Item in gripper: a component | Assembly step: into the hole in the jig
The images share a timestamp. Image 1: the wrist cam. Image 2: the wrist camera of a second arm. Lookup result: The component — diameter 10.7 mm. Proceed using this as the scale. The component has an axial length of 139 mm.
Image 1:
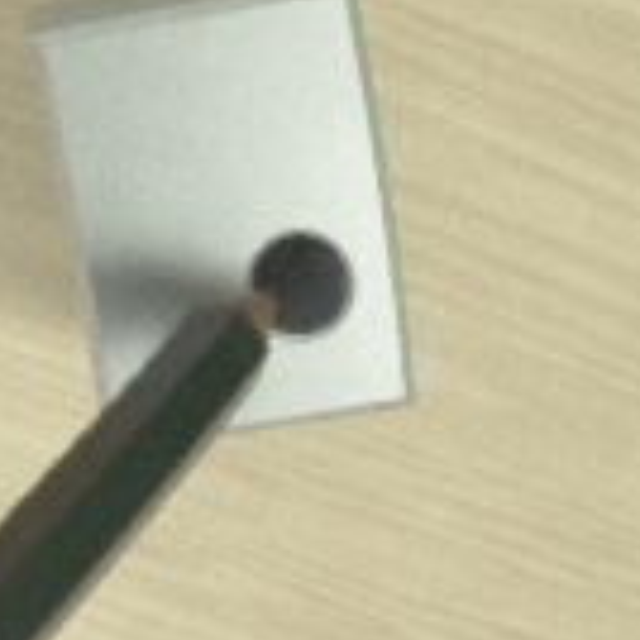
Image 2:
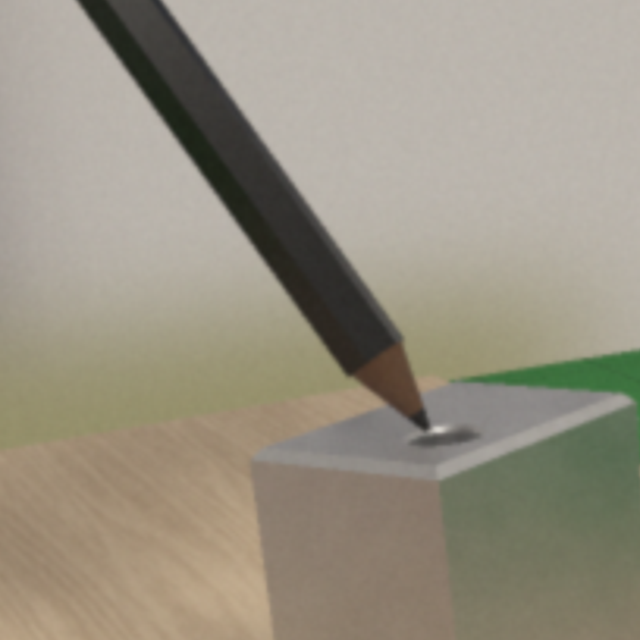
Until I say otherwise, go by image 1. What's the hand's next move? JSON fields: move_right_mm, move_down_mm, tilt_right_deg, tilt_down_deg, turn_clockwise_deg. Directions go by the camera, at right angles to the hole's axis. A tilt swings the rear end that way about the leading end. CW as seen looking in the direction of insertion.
{"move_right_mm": 3.3, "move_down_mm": -0.7, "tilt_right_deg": 26, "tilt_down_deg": -18, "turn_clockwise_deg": 0}
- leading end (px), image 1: (271, 290)
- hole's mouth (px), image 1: (299, 287)
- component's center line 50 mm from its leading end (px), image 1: (62, 539)
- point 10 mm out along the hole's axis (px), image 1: (313, 309)
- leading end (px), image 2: (428, 430)
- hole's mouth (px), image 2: (444, 435)
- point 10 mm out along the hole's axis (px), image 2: (437, 370)
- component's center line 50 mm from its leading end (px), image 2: (231, 156)
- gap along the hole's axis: 0 mm
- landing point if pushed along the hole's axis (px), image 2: (428, 433)
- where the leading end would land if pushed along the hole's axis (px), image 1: (271, 289)
